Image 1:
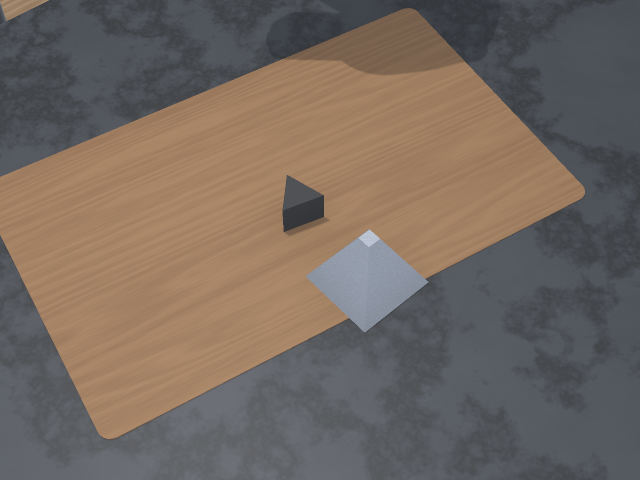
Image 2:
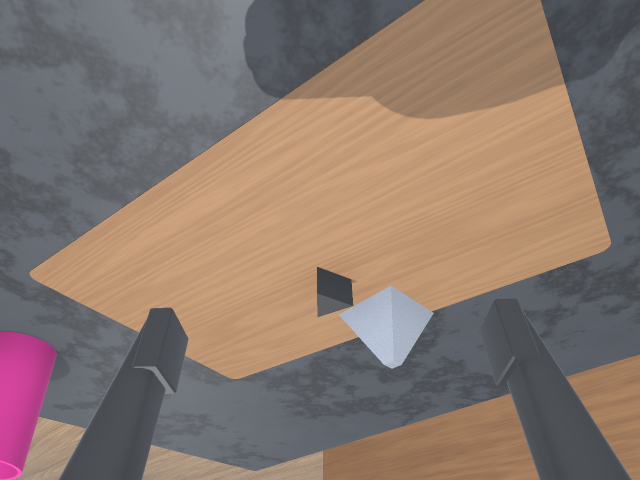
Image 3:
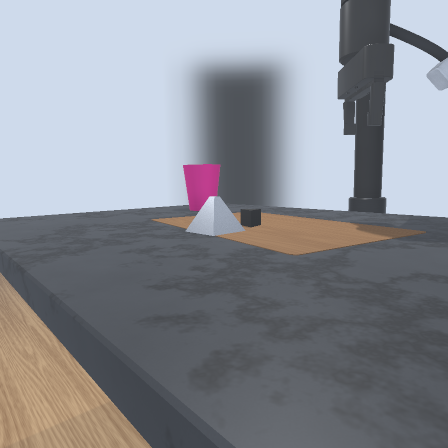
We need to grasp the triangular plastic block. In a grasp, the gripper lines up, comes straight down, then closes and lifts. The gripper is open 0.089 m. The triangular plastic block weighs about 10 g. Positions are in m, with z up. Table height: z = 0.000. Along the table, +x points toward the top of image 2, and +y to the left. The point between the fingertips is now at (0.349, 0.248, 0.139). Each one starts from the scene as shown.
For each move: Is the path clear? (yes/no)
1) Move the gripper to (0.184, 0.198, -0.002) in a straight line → no
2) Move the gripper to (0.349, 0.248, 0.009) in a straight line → yes
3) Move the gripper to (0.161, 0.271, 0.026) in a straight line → yes
